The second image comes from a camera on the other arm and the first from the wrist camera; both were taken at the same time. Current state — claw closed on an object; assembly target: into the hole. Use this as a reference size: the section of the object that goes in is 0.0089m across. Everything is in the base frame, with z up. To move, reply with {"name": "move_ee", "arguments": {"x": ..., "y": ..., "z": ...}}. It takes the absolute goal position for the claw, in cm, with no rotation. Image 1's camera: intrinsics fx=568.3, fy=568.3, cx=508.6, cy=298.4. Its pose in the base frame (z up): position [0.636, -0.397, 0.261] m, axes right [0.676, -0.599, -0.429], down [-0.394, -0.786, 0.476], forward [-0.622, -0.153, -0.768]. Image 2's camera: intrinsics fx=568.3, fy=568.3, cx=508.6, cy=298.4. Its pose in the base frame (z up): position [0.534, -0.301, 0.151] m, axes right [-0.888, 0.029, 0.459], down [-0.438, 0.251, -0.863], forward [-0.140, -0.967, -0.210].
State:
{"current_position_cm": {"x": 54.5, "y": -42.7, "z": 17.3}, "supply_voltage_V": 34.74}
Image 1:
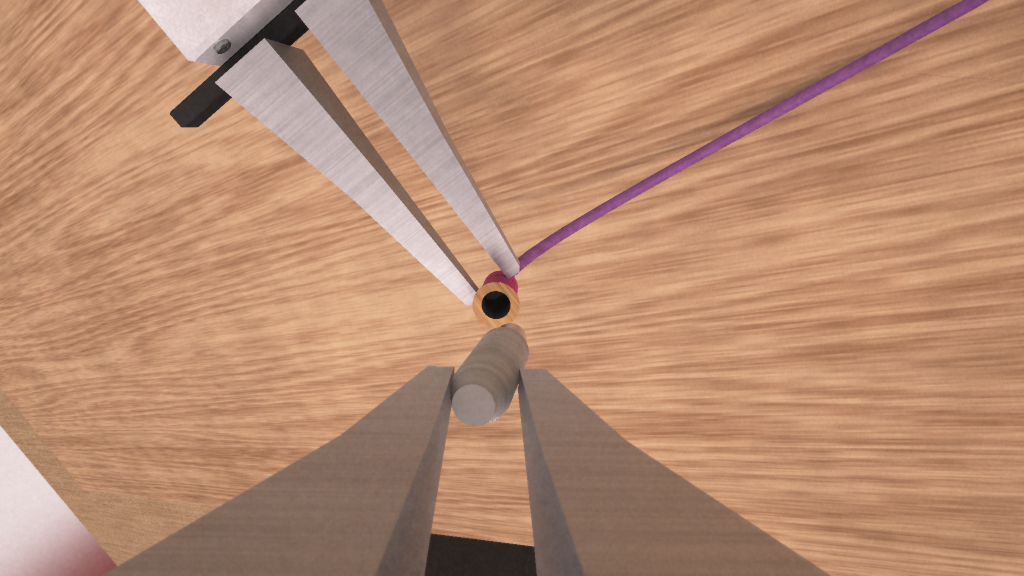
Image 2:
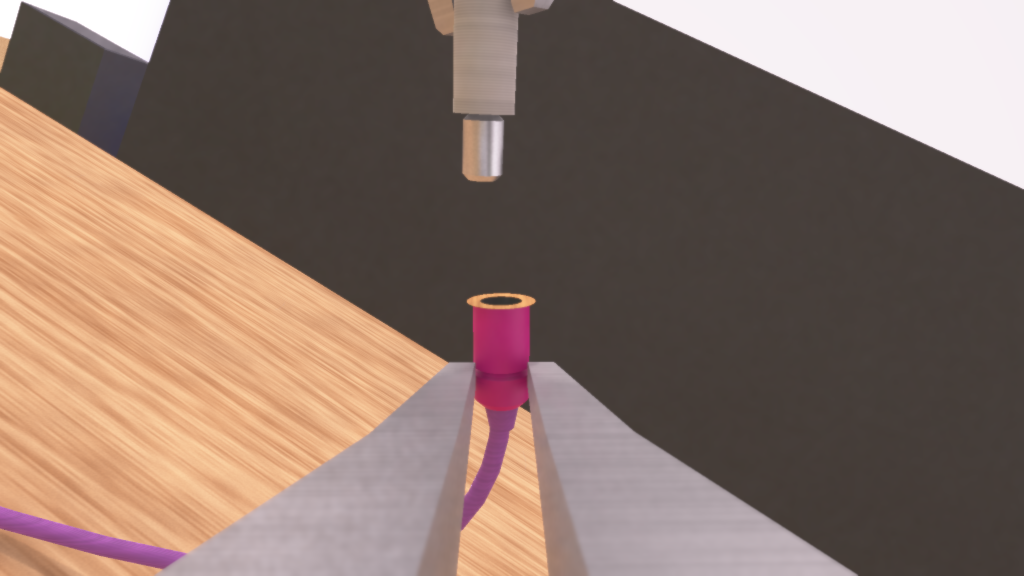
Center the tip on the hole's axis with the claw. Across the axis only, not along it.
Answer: {"name": "move_ee", "arguments": {"x": 54.2, "y": -42.2, "z": 17.5}}
